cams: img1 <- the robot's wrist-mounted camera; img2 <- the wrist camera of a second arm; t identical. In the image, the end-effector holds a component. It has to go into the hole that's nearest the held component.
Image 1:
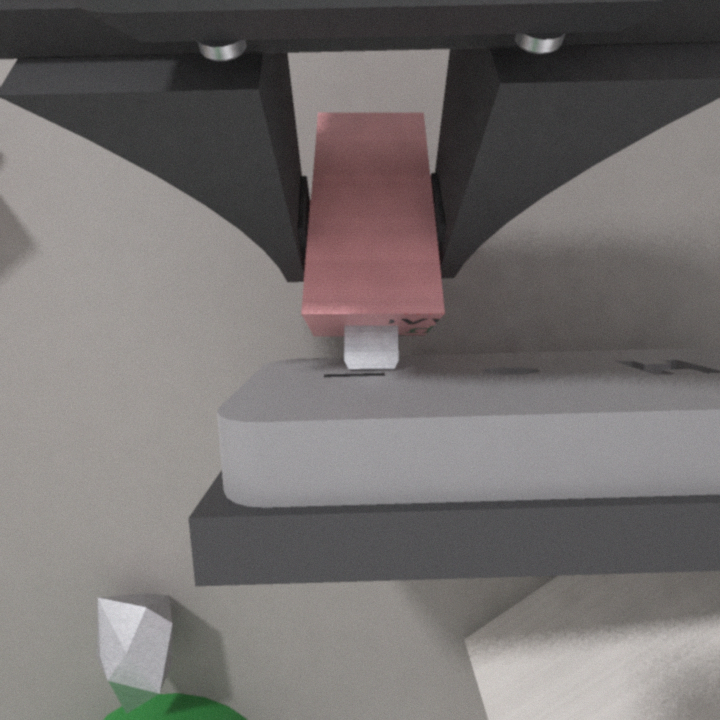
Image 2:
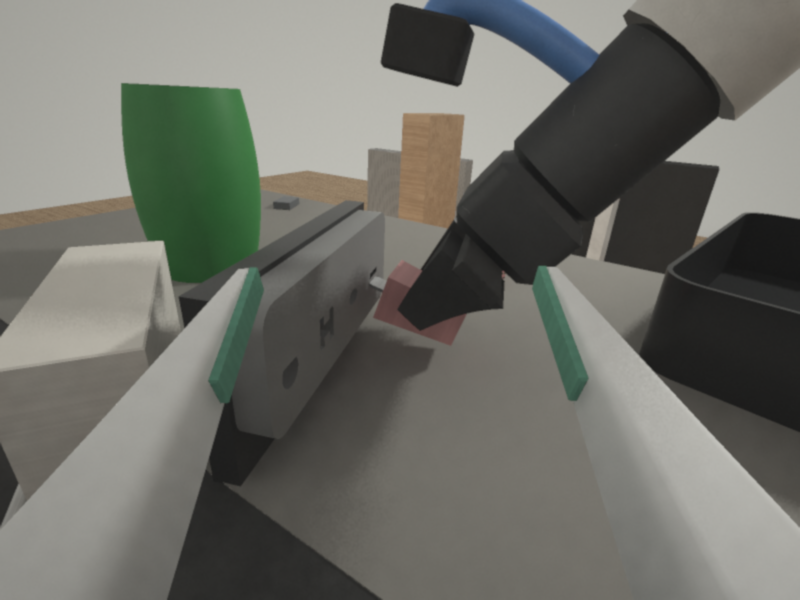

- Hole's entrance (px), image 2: [373, 272]
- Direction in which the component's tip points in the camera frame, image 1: [0.00, 0.99, -0.12]
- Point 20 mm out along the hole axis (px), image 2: [409, 277]
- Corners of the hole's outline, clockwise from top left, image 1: [324, 374], [384, 372], [385, 375], [323, 377]

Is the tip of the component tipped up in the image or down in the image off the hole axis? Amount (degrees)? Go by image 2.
16 degrees up

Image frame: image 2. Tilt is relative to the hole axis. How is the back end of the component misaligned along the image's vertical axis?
Tilted down
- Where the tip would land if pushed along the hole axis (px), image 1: [371, 371]
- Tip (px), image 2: [372, 280]
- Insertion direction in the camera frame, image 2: [-0.97, -0.14, 0.19]
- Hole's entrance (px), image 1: [354, 375]
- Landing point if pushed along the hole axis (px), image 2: [371, 280]
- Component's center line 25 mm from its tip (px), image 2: [414, 299]

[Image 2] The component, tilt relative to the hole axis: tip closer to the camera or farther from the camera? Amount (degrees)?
6 degrees closer
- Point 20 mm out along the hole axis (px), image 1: [351, 277]
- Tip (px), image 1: [371, 369]
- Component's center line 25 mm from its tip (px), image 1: [370, 256]

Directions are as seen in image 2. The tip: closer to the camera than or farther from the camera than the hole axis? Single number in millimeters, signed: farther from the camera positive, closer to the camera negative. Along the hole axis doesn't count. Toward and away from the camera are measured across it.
-2

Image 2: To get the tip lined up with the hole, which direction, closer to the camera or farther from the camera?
Farther
